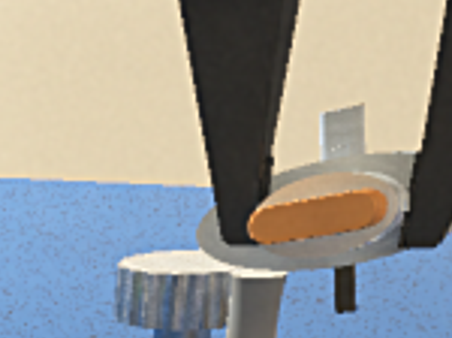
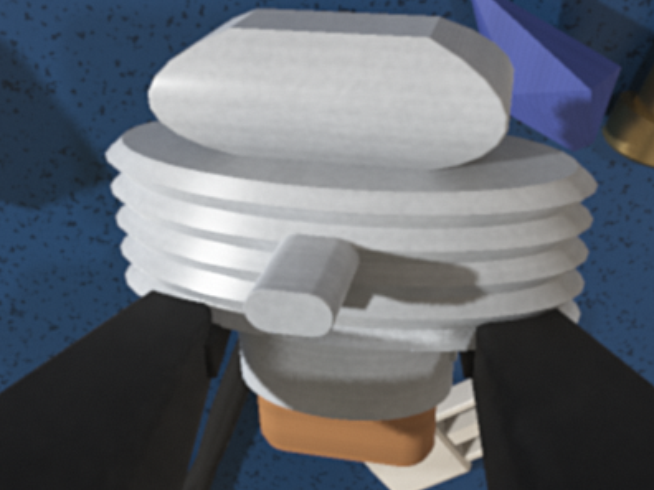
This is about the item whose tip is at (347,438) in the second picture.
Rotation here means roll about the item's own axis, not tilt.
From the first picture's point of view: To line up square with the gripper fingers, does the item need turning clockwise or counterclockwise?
clockwise
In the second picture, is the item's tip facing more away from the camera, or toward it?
away
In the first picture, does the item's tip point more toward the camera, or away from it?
toward
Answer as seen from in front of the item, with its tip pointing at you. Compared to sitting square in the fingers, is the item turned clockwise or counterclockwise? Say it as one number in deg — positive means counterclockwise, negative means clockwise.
11
